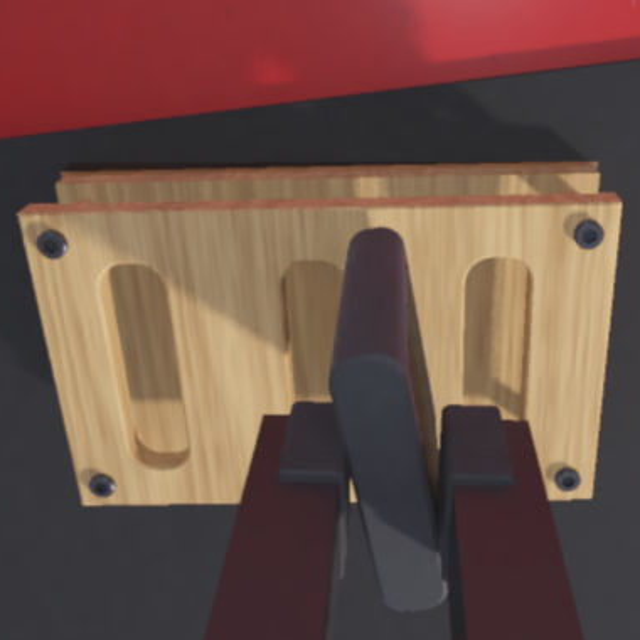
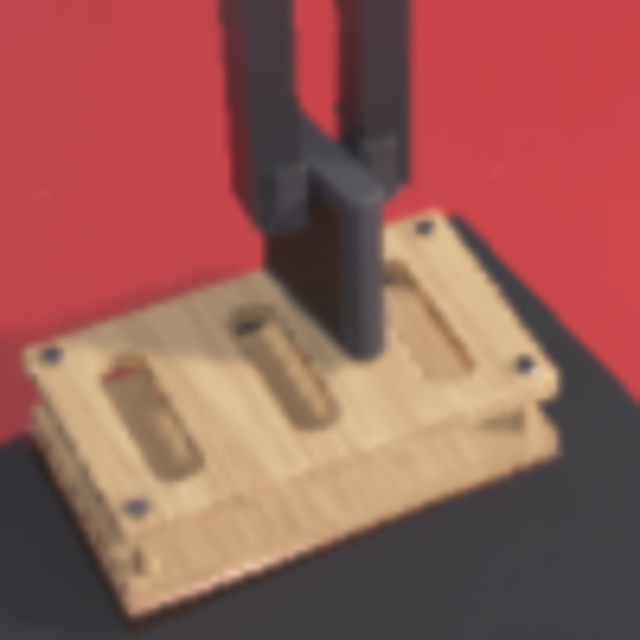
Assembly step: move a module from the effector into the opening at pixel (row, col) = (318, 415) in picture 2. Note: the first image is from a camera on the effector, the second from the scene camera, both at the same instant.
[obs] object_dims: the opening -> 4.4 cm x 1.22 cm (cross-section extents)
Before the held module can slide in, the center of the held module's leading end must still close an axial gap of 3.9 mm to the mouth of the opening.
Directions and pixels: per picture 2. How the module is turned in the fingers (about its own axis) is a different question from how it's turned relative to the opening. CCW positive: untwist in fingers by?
-12°
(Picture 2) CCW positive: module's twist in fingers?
+12°
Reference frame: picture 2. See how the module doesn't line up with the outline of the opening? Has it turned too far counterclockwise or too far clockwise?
counterclockwise
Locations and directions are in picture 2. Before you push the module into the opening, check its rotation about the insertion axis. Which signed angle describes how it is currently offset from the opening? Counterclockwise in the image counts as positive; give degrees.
+9°
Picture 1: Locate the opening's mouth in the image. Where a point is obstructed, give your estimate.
[494, 367]
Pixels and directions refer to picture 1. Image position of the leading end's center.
[393, 335]
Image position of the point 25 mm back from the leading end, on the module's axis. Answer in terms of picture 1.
[393, 400]
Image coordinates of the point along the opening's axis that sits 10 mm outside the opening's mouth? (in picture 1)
[499, 391]
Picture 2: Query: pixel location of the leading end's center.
[324, 309]
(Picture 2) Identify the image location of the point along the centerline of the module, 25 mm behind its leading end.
[320, 233]
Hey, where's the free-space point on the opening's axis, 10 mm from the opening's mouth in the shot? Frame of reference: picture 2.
[414, 288]
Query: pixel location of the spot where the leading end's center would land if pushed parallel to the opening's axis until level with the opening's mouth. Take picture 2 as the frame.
[324, 321]
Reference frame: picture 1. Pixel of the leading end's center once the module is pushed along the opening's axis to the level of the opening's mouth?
[393, 326]
